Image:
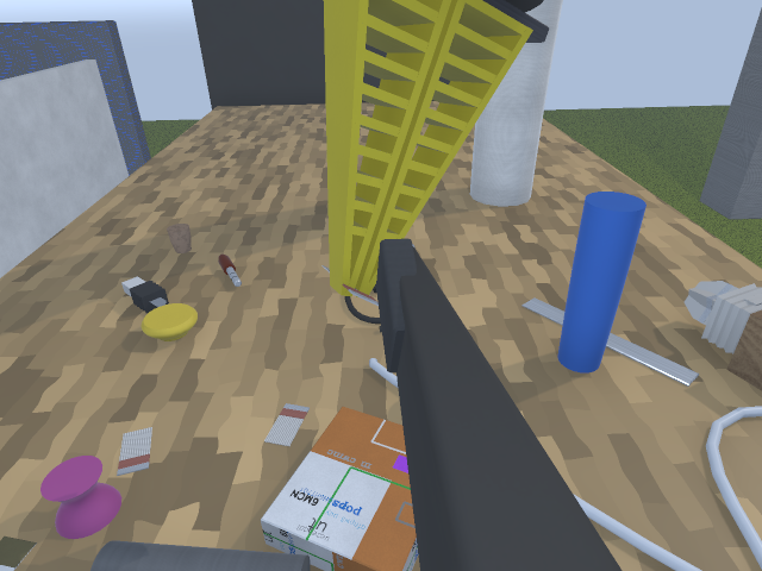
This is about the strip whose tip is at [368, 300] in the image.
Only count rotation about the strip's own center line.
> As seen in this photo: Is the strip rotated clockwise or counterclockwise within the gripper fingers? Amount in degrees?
clockwise, 16°

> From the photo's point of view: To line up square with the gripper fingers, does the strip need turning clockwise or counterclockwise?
counterclockwise
